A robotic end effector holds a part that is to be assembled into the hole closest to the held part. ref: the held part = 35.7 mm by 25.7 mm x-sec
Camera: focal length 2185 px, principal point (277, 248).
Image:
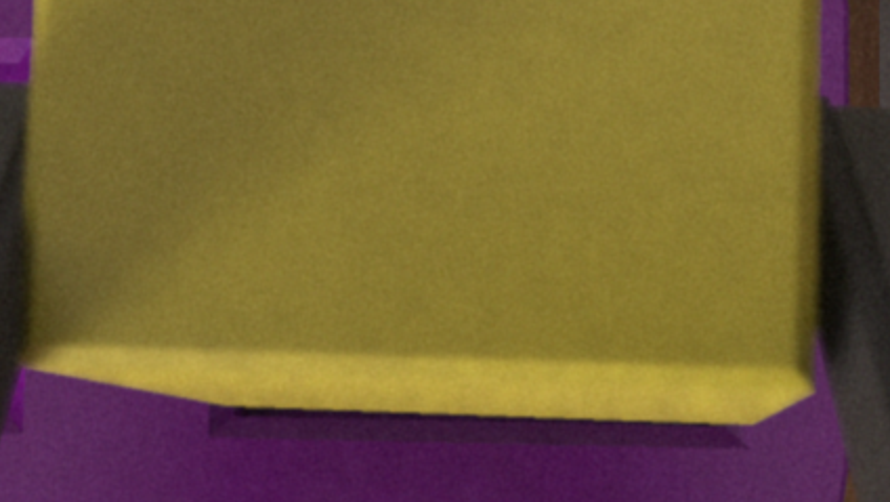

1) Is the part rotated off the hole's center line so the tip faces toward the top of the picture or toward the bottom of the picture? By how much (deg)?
1 degree down

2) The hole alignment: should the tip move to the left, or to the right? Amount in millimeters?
0.3 mm left

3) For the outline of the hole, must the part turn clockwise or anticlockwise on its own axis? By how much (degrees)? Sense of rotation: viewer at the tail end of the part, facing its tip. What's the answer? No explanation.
1 degree anticlockwise

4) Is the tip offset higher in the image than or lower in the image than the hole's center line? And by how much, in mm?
0.4 mm lower

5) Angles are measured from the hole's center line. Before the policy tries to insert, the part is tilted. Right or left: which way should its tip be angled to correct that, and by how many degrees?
Left, 6 degrees

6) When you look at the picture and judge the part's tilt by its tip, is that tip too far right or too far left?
The tip is too far right.

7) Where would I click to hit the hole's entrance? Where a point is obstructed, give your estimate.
(480, 241)

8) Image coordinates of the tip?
(491, 227)

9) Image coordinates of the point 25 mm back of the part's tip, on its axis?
(462, 177)

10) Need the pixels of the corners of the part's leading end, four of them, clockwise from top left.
(256, 54), (745, 58), (739, 410), (241, 393)

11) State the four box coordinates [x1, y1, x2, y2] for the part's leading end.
[241, 54, 745, 410]

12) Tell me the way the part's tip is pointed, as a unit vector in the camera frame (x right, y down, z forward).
[0.16, 0.11, 0.98]

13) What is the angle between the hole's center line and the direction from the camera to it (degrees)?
6

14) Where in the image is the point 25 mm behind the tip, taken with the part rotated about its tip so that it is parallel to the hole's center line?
(506, 181)

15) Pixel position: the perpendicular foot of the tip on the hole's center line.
(486, 221)
